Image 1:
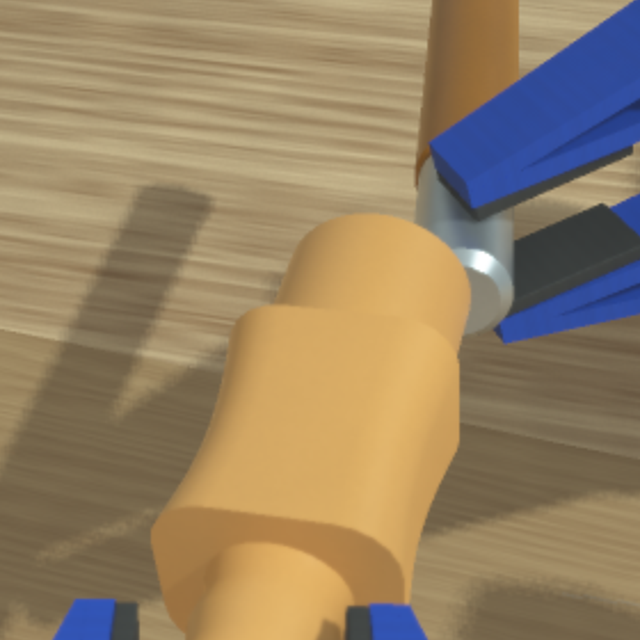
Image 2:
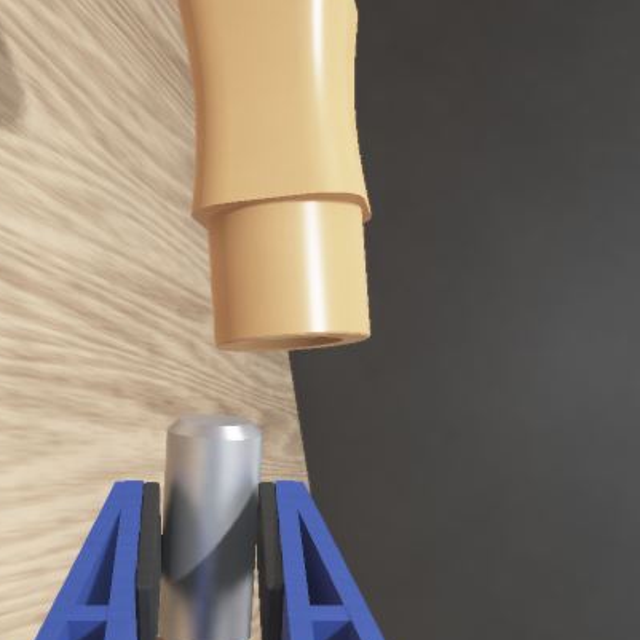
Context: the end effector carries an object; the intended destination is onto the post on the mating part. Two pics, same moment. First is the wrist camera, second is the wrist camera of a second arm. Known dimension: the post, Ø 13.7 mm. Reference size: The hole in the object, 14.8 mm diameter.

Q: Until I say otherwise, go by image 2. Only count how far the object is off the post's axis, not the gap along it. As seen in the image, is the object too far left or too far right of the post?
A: Too far right
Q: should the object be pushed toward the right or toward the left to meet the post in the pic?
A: toward the left
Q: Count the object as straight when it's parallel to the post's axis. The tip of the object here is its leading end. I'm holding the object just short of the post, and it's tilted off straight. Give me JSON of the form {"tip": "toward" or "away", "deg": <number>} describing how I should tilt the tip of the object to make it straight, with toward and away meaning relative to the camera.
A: {"tip": "away", "deg": 10}
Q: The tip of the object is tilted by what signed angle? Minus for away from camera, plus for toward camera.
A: +10°
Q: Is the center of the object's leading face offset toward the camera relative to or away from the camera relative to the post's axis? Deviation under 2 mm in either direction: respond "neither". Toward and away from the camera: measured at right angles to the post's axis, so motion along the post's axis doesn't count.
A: Away
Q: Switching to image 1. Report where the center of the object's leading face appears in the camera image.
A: x=379, y=286
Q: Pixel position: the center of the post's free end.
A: x=459, y=300
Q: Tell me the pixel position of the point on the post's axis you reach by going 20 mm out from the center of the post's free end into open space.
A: x=455, y=389
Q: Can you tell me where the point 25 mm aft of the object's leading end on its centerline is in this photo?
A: x=332, y=430
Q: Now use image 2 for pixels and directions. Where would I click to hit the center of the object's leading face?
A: x=292, y=343
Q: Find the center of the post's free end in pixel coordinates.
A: x=215, y=419
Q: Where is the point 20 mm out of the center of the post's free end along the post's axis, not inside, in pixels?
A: x=223, y=276
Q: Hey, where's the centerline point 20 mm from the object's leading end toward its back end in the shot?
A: x=283, y=207
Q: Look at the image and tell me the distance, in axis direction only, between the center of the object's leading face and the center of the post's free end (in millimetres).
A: 10.8
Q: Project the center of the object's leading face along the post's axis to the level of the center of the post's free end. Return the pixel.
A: x=287, y=416
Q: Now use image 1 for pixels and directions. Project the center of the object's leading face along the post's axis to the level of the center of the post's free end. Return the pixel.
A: x=384, y=241
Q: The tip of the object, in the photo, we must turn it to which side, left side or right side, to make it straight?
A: left
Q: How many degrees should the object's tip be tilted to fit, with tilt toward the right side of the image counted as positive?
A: -8°
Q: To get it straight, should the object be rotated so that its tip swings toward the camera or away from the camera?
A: Away from the camera
